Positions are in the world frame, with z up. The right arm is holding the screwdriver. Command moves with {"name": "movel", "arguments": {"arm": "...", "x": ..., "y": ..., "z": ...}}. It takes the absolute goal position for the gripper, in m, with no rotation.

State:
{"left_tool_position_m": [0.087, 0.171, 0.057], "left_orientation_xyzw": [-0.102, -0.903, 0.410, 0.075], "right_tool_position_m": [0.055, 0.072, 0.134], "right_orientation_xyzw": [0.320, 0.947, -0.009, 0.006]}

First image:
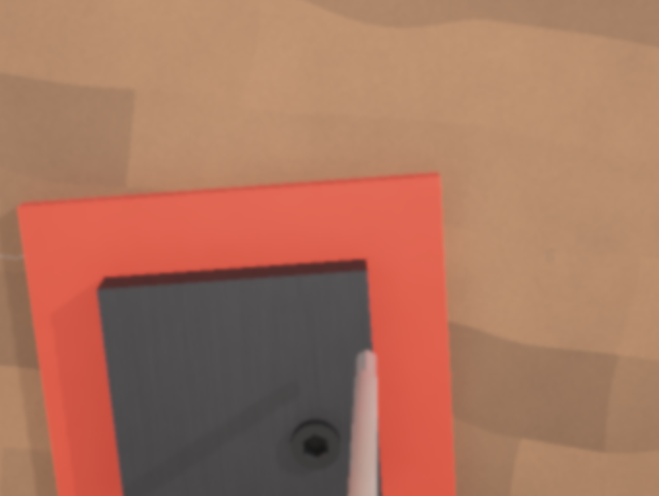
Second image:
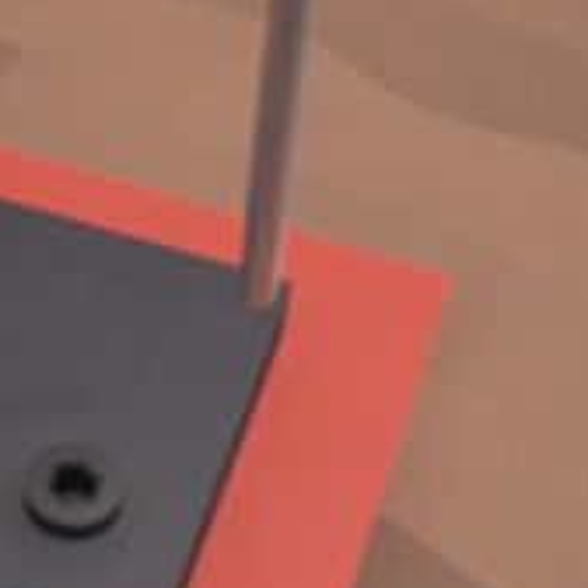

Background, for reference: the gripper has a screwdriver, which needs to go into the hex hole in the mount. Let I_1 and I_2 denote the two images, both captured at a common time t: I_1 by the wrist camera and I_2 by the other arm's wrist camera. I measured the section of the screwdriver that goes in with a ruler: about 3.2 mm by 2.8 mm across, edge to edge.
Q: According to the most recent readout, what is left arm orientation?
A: [-0.102, -0.903, 0.410, 0.075]
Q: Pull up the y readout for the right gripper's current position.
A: 0.072 m
